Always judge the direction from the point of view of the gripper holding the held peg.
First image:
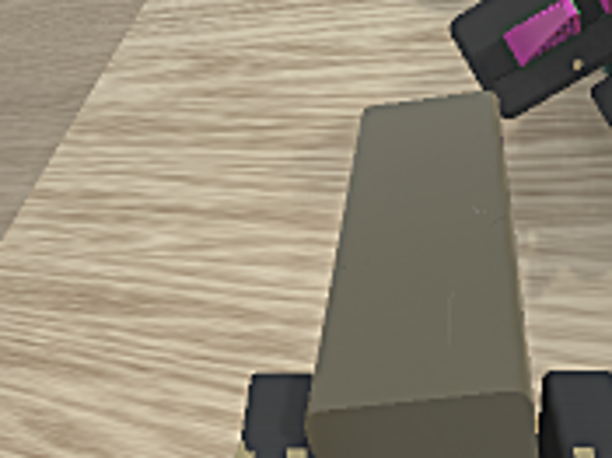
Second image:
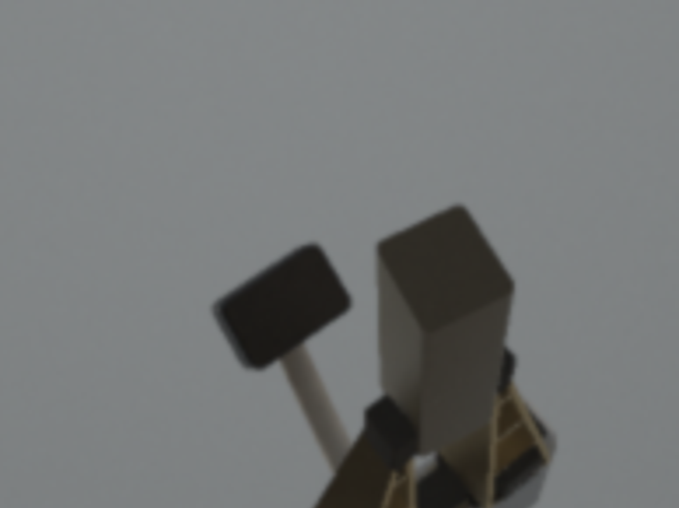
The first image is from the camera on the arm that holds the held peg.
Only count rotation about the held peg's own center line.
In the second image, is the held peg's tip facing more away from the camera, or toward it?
toward
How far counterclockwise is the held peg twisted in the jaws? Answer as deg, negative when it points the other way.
10
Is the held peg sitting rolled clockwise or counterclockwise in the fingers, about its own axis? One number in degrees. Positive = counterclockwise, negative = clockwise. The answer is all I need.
10
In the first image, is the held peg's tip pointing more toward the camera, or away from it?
away
